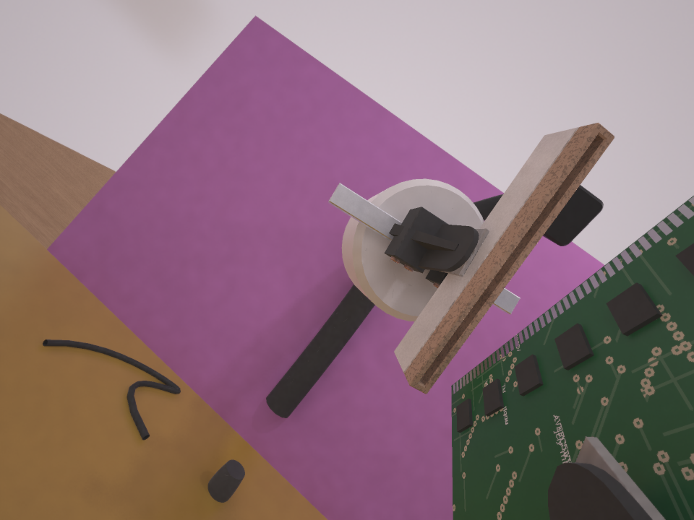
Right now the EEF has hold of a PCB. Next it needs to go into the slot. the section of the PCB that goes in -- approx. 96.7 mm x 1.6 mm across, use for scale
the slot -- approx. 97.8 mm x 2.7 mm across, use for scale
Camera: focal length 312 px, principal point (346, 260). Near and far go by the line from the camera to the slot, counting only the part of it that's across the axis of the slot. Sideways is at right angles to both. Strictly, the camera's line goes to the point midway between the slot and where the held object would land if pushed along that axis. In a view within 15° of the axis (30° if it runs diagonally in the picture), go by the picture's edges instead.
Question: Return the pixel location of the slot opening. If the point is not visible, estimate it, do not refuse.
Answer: (505, 269)

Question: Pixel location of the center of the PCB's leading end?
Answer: (555, 306)

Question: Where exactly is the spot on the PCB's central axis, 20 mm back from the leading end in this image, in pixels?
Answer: (581, 377)

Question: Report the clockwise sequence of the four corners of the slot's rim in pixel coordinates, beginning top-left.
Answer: (596, 138), (602, 143), (427, 383), (421, 379)

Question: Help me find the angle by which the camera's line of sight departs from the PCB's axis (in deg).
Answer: 47.4

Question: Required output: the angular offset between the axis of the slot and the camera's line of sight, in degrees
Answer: 34.9

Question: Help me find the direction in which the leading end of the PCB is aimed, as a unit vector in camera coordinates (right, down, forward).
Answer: [0.24, -0.62, 0.75]

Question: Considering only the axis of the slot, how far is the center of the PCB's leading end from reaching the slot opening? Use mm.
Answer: 25.0 mm

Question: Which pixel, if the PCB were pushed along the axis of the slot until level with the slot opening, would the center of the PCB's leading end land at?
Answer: (500, 278)

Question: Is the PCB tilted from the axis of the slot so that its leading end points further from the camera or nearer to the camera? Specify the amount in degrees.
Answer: 7.1° further

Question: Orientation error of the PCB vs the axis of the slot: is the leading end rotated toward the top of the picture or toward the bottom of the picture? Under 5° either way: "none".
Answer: up

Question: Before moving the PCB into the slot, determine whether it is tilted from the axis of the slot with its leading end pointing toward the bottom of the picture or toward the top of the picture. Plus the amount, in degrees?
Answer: 31.5° up

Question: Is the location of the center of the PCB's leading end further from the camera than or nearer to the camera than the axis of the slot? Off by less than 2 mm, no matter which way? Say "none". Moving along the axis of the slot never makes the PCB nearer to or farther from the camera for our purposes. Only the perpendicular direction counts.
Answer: none

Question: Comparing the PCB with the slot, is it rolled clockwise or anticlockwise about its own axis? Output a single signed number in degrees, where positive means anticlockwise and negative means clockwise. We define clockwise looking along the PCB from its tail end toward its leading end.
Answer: 11.3

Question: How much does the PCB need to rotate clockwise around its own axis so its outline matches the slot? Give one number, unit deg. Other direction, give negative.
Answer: 11.3

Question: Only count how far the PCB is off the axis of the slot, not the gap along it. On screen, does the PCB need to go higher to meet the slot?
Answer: Yes

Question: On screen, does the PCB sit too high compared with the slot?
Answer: No
